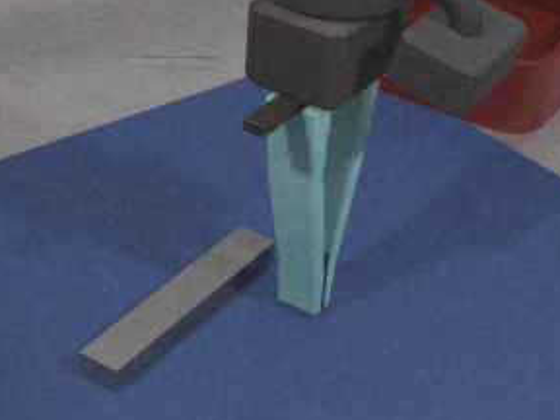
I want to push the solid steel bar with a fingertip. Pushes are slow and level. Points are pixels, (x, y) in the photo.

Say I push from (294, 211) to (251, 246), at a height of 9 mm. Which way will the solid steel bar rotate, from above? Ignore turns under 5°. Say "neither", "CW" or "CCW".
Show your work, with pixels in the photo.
In the photo, it goes mostly left.
The center of mass is at (182, 304).
The push's line passes through the center of mass.
Pushing left, through the center of mass, slides it with almost no turn.
Answer: neither
